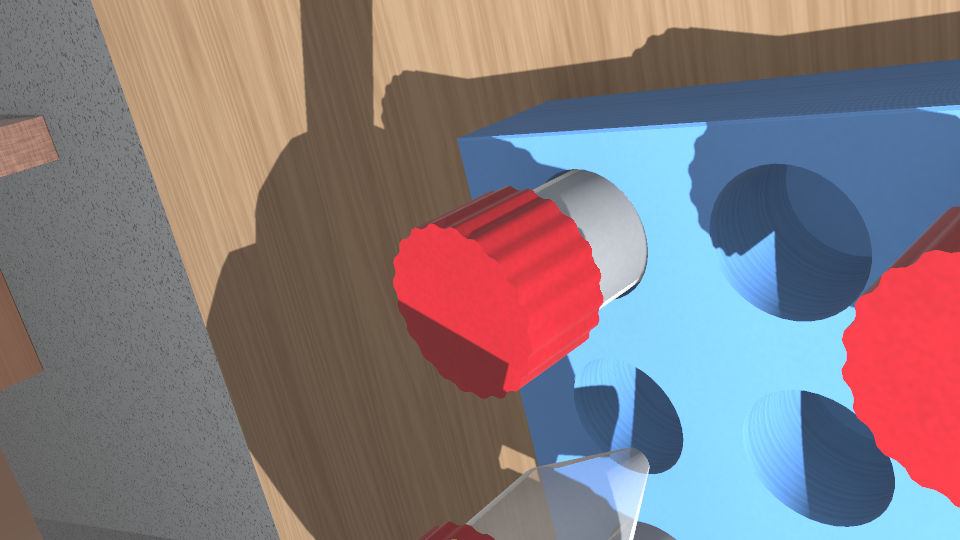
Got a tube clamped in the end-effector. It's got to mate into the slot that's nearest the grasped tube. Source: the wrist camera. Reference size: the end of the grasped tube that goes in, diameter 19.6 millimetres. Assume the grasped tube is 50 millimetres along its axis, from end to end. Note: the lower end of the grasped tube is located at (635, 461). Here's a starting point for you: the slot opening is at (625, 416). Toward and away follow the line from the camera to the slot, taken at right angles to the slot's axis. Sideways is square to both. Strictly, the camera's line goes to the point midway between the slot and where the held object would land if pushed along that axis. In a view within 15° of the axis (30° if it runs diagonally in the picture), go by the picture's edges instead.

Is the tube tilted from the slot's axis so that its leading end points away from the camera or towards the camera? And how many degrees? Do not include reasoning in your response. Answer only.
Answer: Away, 1°
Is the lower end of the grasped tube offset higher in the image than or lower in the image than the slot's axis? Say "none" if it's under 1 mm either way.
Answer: Lower
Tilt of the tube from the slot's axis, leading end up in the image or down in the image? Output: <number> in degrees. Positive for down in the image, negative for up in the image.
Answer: -1
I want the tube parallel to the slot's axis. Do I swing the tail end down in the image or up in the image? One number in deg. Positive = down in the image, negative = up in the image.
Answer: -1
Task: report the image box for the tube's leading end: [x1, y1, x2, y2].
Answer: [622, 447, 649, 474]
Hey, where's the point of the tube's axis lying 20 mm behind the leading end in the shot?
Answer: (560, 535)
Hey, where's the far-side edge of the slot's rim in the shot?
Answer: (596, 444)
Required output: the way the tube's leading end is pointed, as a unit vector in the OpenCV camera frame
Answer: [0.65, -0.38, 0.65]
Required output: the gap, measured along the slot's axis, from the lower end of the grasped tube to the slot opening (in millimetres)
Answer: 2.7 mm
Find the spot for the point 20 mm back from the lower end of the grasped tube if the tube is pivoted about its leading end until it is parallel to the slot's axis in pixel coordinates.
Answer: (556, 534)
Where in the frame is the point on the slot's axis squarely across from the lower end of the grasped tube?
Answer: (616, 425)
